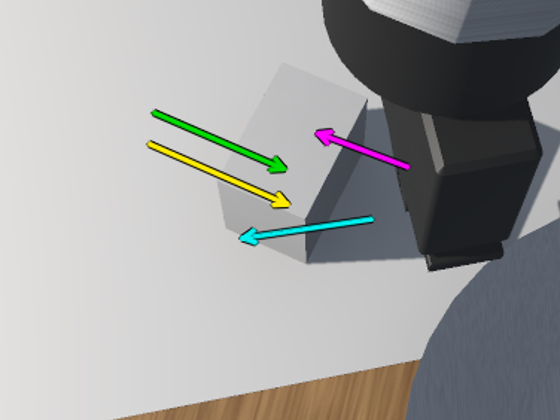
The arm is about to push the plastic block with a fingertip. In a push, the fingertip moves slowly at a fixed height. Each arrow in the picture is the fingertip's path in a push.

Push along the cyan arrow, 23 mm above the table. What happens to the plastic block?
It slides, and turns clockwise by about 40° (seen from above).

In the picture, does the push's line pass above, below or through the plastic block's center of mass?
Below it

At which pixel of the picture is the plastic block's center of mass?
[294, 165]

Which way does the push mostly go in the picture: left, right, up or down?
left

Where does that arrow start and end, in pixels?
From [371, 219] to [242, 238]
